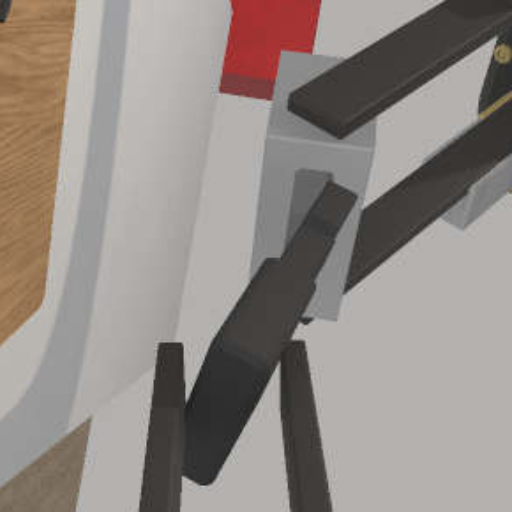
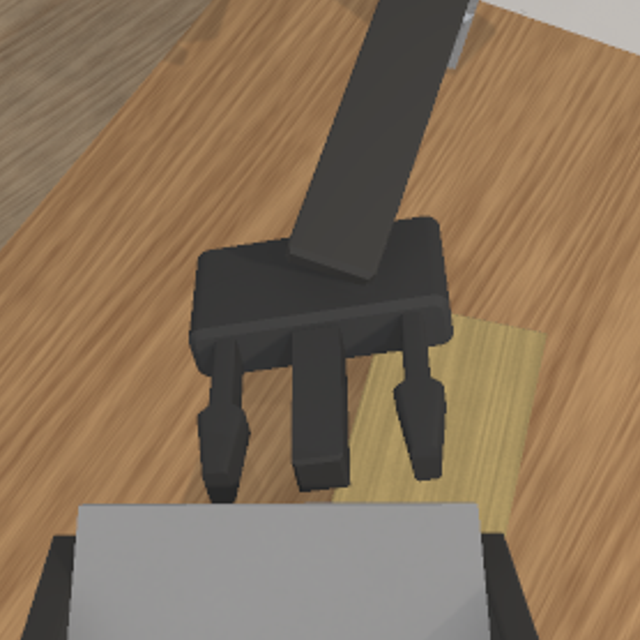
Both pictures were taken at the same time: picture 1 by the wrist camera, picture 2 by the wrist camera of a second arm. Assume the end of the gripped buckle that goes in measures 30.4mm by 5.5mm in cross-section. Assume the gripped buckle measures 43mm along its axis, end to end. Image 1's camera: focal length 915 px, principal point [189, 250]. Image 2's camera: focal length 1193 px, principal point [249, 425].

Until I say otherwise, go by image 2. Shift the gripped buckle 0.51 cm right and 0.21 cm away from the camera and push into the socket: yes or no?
No. That move goes the wrong way. Tilt the gripped buckle's rear end 17 degrees towards the camera, pivoting on its leading end. Turn it 11 degrees counterclockwise, as seen from its rear end. Move the gripped buckle 0.51 cm left and 0.21 cm away from the camera. Then push it straight in.
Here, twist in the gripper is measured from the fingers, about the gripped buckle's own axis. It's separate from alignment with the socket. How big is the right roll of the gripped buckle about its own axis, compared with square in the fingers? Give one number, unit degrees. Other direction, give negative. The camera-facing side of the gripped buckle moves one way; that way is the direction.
-17
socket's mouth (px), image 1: [304, 237]
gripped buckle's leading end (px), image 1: [317, 242]
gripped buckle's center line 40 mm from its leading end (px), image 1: [219, 405]
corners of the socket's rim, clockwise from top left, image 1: [296, 167], [335, 172], [311, 298], [277, 293]
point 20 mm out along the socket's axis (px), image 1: [294, 317]
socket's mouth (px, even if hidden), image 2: [277, 535]
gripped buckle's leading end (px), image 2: [321, 476]
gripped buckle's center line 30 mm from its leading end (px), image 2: [319, 313]
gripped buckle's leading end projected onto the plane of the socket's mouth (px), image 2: [322, 527]
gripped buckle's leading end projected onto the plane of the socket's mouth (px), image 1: [319, 218]
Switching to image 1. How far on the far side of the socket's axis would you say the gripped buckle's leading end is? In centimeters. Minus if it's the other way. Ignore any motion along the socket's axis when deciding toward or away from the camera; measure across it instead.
-0.49
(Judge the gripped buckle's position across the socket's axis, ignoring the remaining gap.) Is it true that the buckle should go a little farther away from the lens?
Yes
